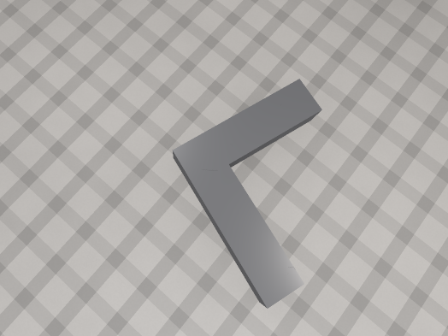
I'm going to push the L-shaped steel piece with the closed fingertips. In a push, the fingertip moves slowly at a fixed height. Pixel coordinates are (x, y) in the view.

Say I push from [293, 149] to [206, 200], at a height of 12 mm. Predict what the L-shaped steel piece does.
It slides along with almost no turn.
